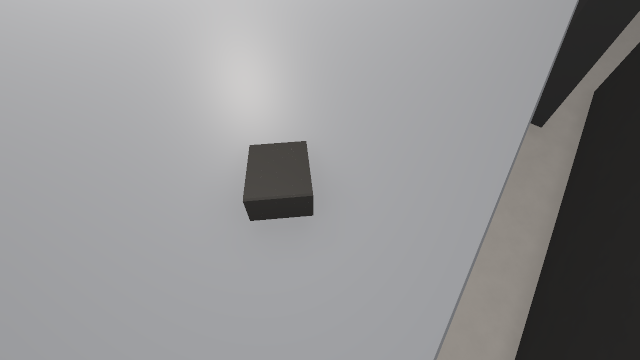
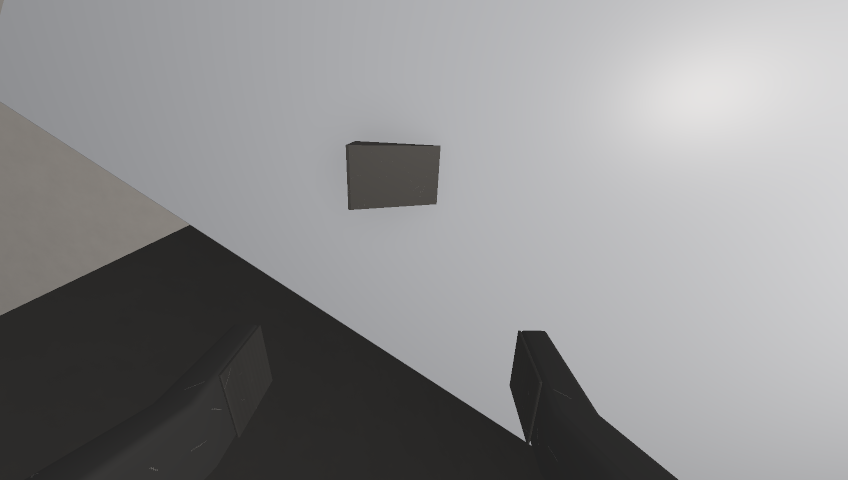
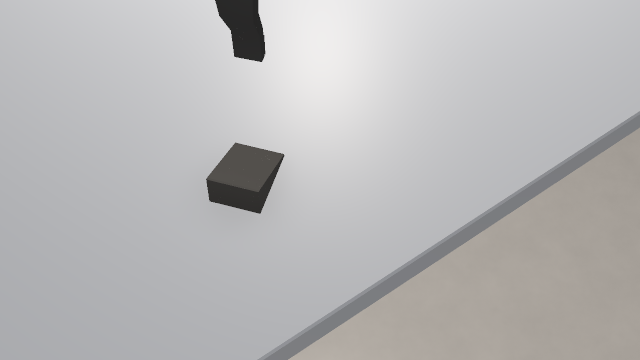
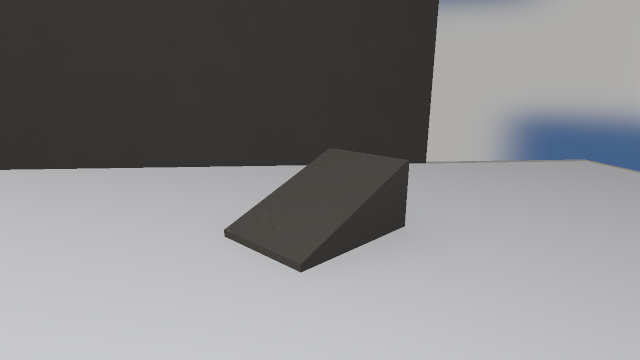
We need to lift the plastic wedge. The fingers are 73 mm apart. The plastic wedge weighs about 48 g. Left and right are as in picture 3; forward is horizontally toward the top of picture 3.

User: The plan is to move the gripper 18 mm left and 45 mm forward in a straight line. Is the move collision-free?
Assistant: Yes
